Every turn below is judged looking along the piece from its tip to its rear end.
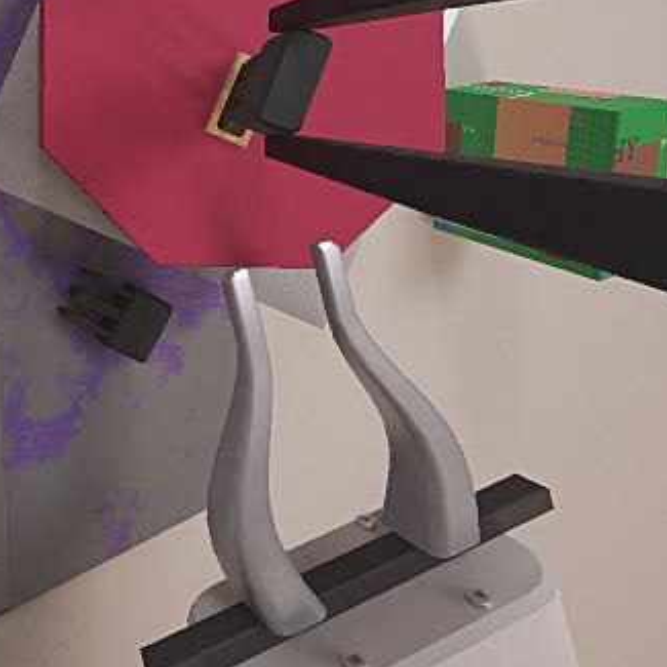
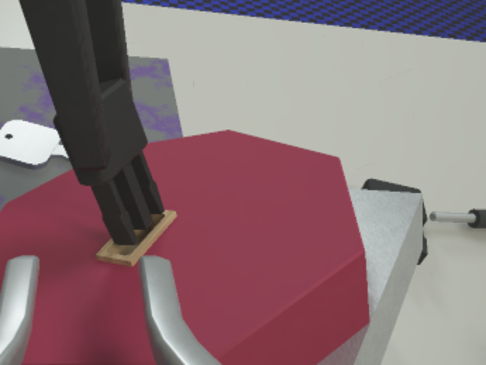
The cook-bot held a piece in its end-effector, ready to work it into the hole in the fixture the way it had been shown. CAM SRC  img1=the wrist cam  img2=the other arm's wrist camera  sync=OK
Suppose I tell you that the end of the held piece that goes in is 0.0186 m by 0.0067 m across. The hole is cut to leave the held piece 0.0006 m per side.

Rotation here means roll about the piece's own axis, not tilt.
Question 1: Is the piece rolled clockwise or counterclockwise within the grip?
counterclockwise
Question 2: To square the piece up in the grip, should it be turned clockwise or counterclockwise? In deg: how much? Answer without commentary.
clockwise, 19 deg
